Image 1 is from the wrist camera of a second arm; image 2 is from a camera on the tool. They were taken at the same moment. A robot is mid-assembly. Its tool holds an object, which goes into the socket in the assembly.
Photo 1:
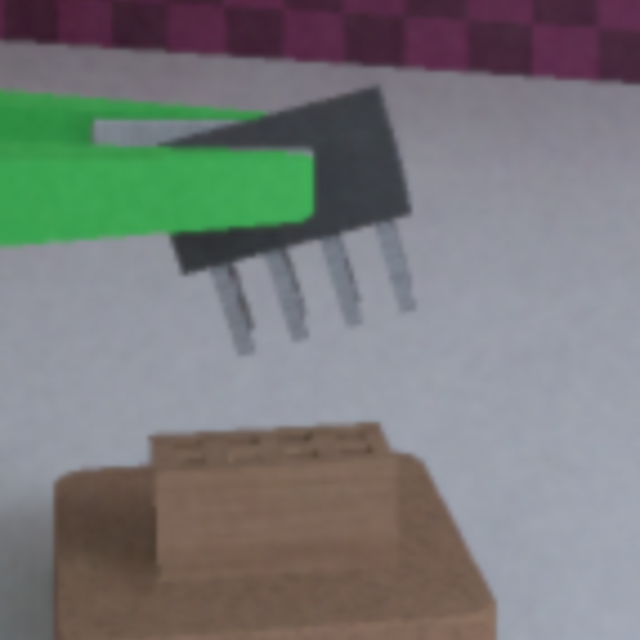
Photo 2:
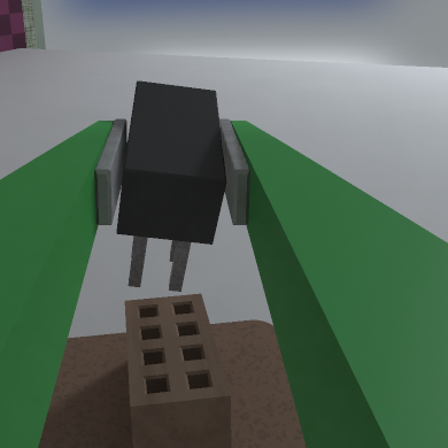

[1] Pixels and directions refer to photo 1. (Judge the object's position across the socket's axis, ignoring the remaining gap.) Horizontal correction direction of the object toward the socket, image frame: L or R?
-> L
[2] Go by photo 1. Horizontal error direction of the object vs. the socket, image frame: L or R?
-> R
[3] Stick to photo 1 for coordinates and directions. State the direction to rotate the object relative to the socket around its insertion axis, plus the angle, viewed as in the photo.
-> counterclockwise, 6.2°
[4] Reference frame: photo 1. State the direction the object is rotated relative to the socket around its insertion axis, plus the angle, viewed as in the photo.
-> clockwise, 6.2°
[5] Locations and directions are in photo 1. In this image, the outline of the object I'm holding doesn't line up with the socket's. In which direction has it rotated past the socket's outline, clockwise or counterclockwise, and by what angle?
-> Clockwise, 6.2°.
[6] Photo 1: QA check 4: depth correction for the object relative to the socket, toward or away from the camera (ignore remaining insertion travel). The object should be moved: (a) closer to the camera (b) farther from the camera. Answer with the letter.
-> a
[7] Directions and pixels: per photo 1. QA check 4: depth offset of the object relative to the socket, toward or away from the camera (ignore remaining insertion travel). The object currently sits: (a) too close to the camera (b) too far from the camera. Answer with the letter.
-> b
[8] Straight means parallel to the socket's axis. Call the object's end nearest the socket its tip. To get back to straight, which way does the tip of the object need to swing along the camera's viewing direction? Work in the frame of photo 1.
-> Toward the camera
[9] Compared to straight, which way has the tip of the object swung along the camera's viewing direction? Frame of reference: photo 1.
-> Away from the camera
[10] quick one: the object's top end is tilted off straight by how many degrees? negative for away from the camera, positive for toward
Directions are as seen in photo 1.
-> +10.0°
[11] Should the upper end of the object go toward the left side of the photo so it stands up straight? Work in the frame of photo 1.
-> No
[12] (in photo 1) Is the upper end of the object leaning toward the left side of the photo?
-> Yes
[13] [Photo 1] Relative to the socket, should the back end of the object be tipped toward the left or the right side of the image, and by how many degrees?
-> Toward the right side, 14.8 degrees
